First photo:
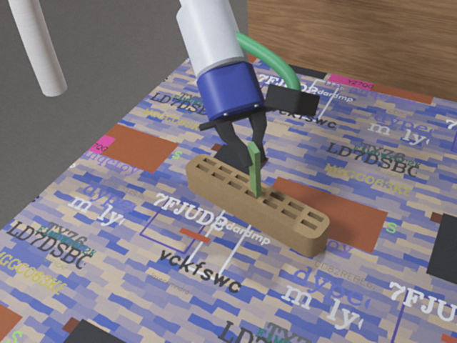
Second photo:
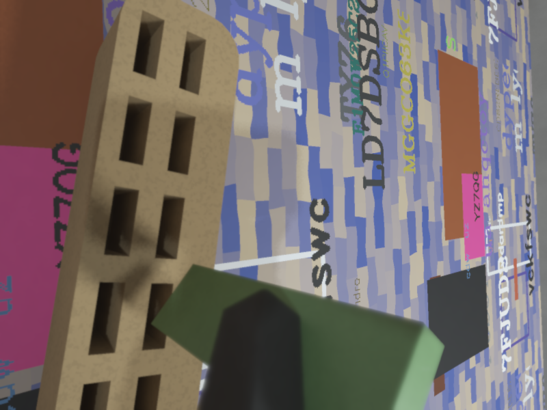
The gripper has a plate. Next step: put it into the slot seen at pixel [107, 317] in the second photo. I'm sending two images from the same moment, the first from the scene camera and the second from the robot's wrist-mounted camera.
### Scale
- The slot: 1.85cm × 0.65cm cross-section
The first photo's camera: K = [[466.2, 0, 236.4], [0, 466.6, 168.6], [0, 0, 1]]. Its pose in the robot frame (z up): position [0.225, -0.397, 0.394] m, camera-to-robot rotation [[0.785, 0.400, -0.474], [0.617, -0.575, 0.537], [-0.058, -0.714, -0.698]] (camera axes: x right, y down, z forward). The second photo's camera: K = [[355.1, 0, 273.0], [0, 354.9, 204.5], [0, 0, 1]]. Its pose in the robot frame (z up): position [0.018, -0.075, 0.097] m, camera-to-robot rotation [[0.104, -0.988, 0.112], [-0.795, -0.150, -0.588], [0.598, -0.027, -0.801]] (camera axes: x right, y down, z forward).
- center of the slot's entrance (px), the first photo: (259, 187)
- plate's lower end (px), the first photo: (255, 191)
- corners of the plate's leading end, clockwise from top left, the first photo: (250, 187), (255, 185), (261, 196), (256, 197)
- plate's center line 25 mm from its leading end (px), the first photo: (255, 176)
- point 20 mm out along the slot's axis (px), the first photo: (258, 175)
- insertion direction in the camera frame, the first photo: [0.06, 0.71, 0.70]
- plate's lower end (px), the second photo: (181, 298)
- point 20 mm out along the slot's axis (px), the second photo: (127, 338)
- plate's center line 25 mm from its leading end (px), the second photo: (227, 320)
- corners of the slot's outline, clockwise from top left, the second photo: (99, 281), (125, 282), (115, 352), (87, 355)
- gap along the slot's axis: 10.5 mm
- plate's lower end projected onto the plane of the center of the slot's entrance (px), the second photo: (167, 291)
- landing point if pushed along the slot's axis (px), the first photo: (256, 197)
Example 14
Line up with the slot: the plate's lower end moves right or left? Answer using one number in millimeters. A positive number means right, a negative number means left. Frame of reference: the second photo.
-16.0
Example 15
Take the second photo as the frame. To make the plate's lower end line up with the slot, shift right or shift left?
left
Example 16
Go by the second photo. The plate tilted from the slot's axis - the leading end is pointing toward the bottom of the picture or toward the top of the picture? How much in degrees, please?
0.0 deg
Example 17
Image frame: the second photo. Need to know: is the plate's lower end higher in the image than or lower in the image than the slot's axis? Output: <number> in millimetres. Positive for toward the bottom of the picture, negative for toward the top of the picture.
-4.8
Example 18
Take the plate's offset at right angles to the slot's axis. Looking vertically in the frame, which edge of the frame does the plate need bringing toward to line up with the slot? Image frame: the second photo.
The bottom edge
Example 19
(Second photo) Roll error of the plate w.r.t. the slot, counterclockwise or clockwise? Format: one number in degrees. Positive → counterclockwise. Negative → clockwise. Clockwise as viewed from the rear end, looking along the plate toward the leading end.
-30.8
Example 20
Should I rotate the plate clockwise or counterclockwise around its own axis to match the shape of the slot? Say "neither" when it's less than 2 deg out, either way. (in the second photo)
counterclockwise
